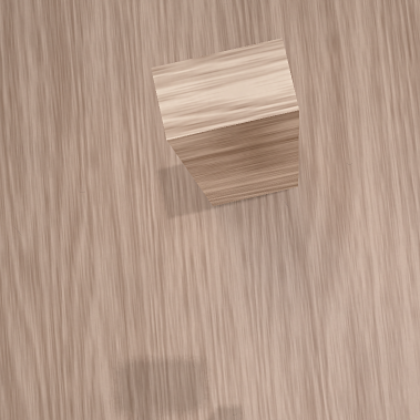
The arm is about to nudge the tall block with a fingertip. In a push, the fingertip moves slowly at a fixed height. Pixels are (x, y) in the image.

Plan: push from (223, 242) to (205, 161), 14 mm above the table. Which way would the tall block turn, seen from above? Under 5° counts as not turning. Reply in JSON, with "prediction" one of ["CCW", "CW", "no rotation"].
{"prediction": "CW"}
